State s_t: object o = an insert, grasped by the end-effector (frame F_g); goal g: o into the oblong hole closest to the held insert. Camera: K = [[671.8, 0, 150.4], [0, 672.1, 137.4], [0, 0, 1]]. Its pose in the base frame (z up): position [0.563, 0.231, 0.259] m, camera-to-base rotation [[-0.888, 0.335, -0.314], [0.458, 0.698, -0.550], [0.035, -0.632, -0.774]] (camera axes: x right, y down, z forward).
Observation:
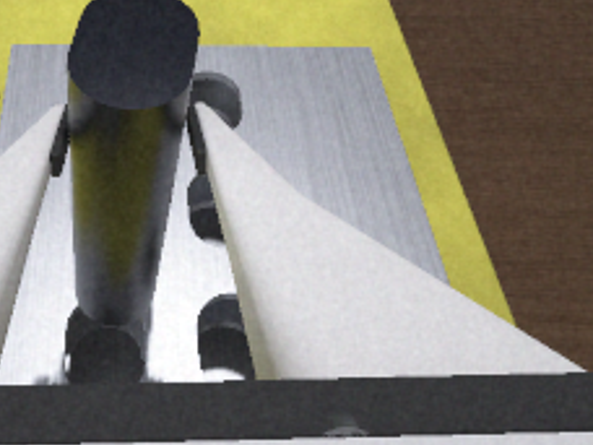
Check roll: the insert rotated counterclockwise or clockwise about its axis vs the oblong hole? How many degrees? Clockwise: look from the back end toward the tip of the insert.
Clockwise, 10°

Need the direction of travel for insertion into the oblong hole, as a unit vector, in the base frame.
[0.00, 0.00, -1.00]

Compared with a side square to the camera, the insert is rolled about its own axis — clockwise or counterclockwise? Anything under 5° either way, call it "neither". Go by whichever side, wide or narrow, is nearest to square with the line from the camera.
Clockwise

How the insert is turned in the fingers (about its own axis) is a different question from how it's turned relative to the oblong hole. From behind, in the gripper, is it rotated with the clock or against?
with

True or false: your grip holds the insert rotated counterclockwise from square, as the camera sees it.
False

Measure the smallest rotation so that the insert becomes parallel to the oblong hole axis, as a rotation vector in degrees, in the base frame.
[2, 2, 0]

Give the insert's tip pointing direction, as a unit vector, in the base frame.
[0.03, -0.03, -1.00]

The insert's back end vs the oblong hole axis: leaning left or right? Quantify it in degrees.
Right, 2°

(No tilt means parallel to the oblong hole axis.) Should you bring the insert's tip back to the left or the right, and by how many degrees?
The right, 2°

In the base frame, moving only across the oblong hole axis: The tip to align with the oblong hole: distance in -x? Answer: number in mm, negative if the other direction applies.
-10

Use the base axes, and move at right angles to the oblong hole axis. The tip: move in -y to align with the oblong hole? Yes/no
No

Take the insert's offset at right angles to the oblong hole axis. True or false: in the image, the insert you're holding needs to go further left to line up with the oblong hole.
True

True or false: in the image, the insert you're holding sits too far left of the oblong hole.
False

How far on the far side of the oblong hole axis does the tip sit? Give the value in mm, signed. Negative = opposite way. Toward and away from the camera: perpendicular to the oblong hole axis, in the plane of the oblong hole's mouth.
14

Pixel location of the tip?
(118, 272)

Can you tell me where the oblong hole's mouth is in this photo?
(105, 345)

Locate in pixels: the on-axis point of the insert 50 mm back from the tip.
(125, 181)

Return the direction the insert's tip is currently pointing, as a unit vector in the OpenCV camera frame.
[-0.07, 0.62, 0.78]

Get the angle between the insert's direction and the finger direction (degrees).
59°

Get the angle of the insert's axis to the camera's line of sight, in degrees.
27°

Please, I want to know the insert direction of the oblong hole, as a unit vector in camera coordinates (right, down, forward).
[-0.03, 0.63, 0.77]

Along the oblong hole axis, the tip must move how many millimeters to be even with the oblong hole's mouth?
23 mm

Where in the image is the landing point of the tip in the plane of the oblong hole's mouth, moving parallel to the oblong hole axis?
(118, 305)
